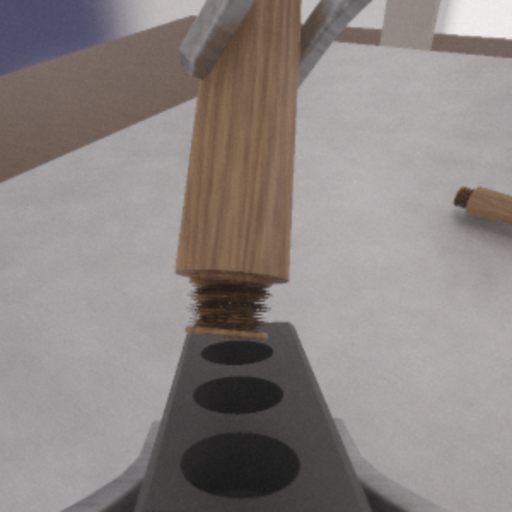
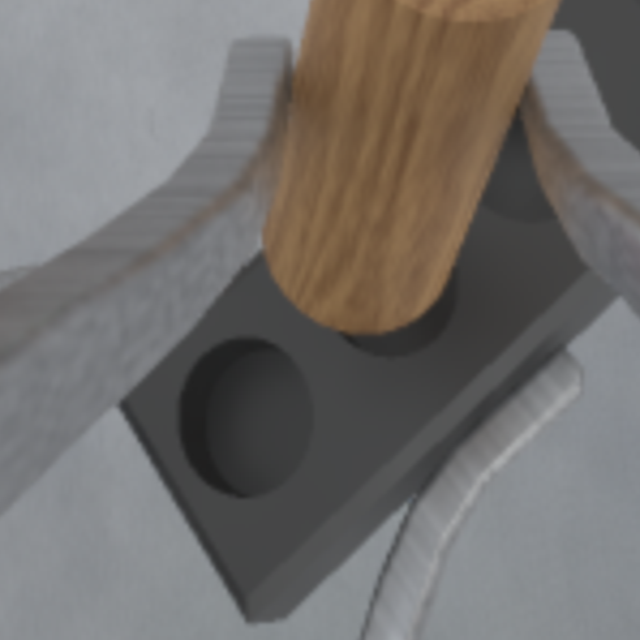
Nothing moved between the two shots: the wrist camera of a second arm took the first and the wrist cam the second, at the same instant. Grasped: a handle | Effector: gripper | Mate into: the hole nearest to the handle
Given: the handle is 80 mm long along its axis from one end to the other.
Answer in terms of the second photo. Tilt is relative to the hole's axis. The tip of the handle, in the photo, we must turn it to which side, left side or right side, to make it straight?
right

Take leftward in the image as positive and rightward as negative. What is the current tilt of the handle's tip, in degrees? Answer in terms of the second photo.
18°

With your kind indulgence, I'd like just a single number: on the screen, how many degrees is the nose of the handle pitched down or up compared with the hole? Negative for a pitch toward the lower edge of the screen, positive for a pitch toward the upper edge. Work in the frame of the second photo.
-4°

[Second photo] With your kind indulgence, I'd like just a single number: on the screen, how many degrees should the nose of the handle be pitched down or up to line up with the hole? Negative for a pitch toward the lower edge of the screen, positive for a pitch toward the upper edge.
+4°

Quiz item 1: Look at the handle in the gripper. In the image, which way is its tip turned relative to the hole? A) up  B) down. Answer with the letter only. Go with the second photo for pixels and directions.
B

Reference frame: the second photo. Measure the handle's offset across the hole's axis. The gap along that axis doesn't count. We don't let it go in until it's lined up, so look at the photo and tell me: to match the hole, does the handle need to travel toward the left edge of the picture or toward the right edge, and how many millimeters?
Toward the right edge, 2.2 mm

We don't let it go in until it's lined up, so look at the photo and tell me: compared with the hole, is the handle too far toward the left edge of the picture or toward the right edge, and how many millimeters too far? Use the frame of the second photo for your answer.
Toward the left edge, 2.2 mm

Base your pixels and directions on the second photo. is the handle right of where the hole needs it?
no
